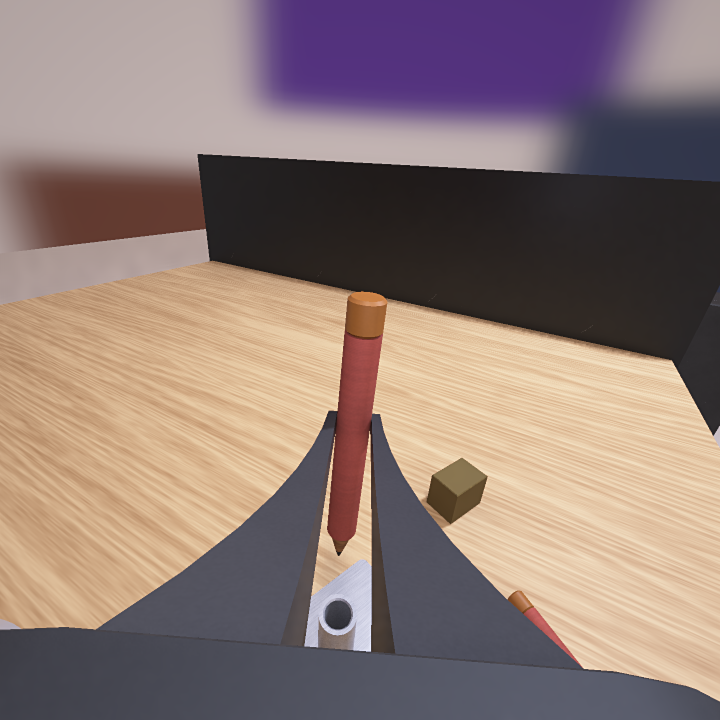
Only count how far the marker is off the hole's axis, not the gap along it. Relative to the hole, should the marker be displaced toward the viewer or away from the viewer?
Toward the viewer
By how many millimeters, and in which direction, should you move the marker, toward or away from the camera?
1.9 mm toward the camera
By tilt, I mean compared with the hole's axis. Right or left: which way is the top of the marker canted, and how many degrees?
Right, 2 degrees
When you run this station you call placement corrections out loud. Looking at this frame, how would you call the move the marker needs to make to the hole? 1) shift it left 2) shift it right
2
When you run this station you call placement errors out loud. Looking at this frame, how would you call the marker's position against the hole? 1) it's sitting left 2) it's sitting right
1
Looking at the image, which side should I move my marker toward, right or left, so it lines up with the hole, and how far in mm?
Right, 1.4 mm
